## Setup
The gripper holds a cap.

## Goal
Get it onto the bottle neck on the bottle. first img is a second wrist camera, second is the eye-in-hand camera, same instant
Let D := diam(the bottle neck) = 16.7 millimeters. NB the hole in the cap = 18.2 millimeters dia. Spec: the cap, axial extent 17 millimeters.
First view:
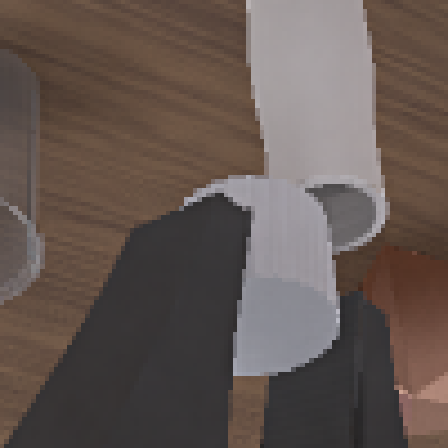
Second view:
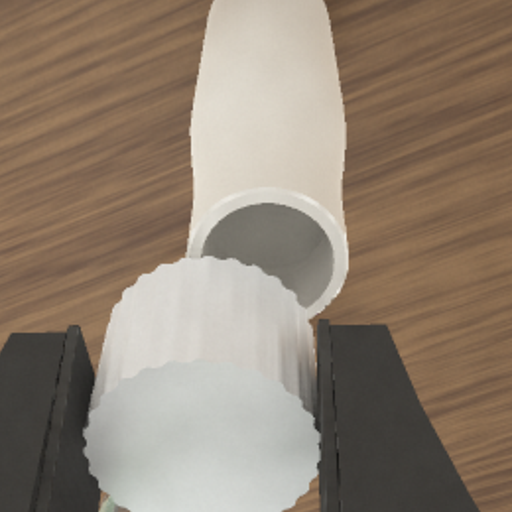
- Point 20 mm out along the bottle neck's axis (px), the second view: [267, 387]
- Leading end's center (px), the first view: [249, 231]
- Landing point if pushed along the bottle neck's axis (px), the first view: [248, 227]

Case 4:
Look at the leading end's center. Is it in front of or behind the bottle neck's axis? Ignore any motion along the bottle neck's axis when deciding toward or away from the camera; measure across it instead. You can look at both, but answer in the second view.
Behind

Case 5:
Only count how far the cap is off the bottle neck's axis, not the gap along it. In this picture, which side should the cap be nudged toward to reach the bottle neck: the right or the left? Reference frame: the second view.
It should be nudged toward the right.

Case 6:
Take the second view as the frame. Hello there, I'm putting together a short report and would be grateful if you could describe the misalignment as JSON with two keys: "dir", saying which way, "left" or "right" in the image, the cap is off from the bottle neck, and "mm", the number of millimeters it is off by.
{"dir": "left", "mm": 5.5}
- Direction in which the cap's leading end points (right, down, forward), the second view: [-0.01, -0.65, 0.76]
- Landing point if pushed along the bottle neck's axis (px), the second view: [211, 341]
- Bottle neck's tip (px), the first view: [329, 217]
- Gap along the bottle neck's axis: 0.8 mm
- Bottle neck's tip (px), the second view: [267, 264]
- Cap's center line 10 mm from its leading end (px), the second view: [206, 405]
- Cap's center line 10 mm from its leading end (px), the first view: [252, 286]
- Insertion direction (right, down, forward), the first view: [-0.19, -0.74, 0.64]
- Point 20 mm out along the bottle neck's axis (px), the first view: [345, 331]
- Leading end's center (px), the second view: [211, 345]
